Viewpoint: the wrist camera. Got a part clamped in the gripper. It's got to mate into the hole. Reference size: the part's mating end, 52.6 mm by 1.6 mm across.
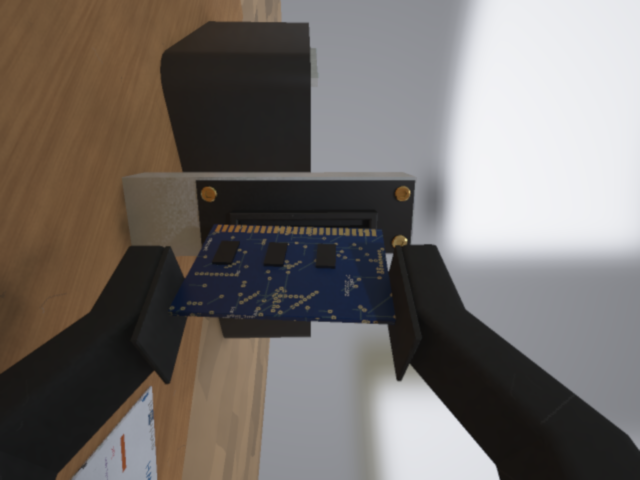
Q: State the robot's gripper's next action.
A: Tilt the part's back end 5° to the right and 20° toward the top of the picture, pivoting on its leading end. Move the part 1.9 mm to the right and 7.1 mm toward the bottom of the picture. Then guide it straight in.
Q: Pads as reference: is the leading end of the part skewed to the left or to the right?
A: right
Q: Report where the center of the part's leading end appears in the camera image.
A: (297, 228)
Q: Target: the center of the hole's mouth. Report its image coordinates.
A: (304, 224)
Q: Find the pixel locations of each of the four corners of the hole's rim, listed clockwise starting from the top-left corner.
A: (237, 220), (370, 220), (369, 228), (238, 229)
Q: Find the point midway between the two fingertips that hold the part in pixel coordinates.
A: (286, 272)
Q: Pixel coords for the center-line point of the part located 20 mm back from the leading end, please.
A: (289, 270)
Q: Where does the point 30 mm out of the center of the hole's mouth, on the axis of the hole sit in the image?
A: (303, 245)
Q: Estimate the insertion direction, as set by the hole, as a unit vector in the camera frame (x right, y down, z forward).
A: [-0.04, -0.27, 0.96]
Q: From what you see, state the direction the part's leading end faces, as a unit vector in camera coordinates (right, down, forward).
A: [0.05, -0.58, 0.81]
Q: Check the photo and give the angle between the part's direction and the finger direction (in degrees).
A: 12
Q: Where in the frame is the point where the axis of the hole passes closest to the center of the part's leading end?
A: (303, 250)
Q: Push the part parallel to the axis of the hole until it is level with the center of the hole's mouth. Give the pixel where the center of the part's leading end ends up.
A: (299, 207)
